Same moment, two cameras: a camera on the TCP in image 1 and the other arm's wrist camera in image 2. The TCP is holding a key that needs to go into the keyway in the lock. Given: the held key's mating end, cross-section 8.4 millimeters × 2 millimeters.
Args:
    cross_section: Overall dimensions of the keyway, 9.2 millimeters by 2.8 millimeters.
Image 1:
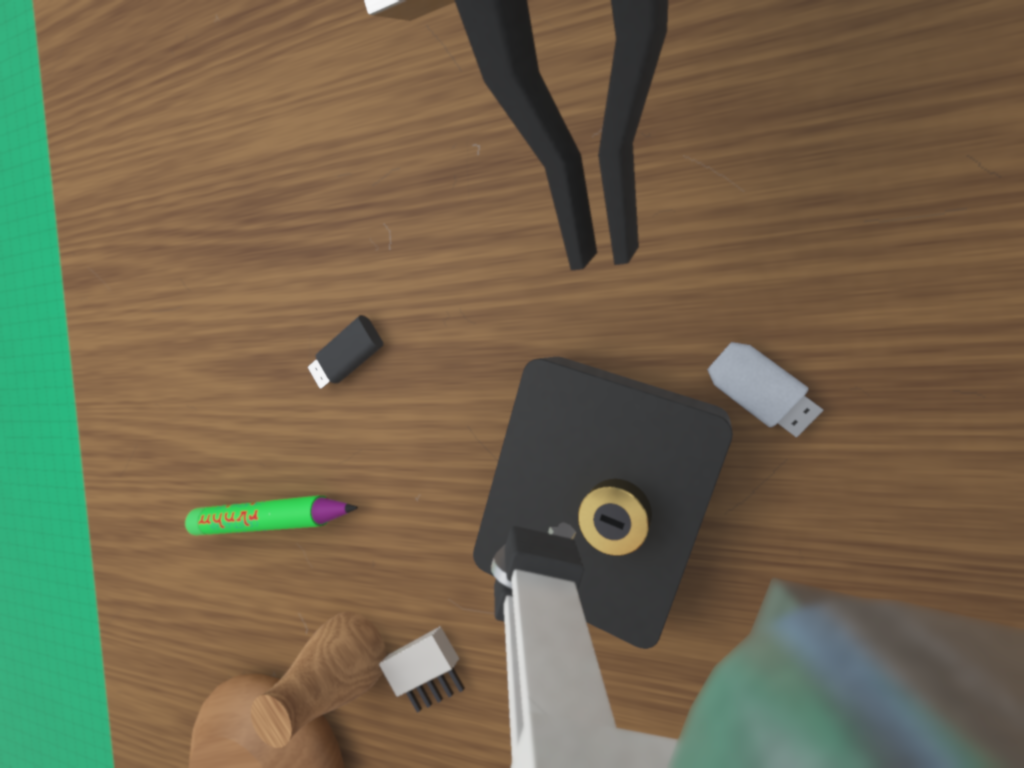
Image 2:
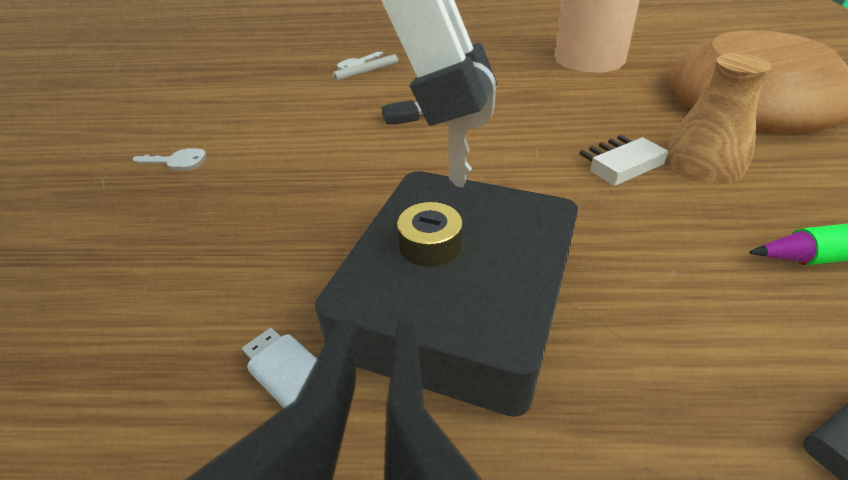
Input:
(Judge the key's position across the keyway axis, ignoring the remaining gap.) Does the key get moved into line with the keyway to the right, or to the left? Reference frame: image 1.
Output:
right

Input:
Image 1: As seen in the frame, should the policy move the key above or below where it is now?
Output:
Below

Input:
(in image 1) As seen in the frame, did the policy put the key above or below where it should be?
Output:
Above
